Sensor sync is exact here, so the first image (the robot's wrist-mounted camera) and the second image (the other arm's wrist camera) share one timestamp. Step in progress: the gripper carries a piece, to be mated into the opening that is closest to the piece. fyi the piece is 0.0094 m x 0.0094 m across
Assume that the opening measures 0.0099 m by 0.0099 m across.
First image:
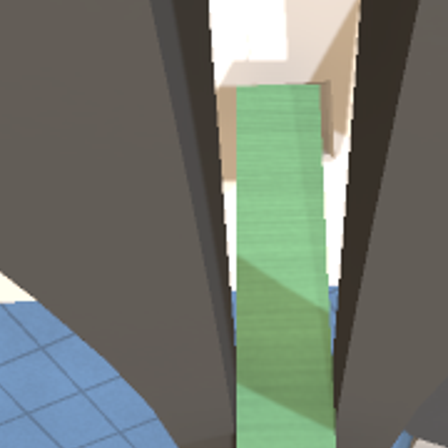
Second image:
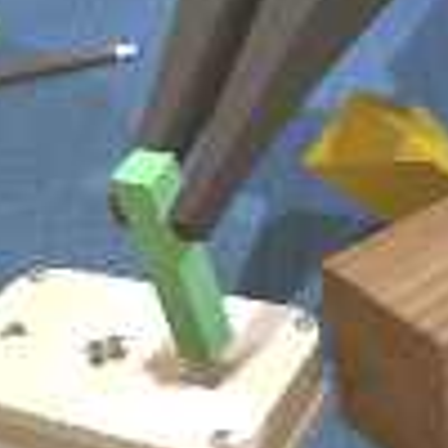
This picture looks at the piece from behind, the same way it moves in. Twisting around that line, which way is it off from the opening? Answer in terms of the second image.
Clockwise.
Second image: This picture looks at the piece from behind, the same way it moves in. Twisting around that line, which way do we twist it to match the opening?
Counterclockwise.
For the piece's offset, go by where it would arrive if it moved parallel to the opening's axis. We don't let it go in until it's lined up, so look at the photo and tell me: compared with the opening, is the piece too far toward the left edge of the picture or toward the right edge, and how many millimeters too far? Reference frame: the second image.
Toward the right edge, 1.5 mm
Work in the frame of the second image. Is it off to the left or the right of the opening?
right
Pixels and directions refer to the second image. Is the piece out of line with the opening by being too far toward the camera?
No
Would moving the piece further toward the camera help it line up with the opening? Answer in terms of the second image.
Yes
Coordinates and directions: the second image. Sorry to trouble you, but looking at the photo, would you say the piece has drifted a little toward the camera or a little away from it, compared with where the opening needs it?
away
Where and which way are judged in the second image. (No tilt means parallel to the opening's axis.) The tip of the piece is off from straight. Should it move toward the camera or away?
toward
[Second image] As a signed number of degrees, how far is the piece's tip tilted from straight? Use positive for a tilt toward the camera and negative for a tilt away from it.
-9°
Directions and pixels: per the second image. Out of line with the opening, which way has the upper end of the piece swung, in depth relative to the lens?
Toward the lens
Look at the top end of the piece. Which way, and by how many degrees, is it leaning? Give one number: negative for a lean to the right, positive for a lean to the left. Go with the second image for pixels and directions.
+6°
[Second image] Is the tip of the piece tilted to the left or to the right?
The tip is tilted to the right.
